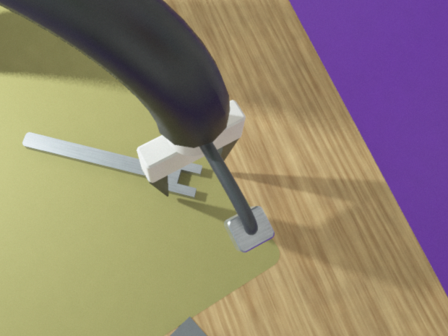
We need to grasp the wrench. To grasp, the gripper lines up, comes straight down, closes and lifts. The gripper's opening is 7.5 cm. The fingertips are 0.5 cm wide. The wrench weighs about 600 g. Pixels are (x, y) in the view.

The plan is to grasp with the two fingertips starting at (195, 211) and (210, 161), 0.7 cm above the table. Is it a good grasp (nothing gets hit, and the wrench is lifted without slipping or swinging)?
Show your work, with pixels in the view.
Way in: clear.
Between the pads: nothing. They close 0.4 cm to the side of it.
Answer: No.
